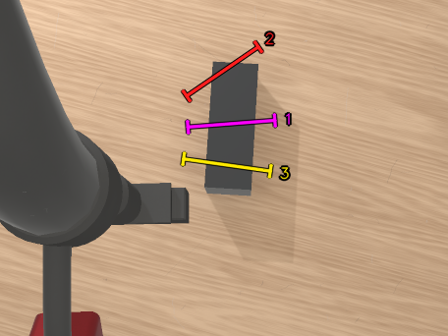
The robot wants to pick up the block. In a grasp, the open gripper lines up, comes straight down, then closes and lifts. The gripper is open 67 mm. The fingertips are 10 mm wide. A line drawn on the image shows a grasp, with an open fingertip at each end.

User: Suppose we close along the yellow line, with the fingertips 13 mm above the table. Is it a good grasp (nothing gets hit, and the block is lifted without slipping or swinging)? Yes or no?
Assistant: Yes
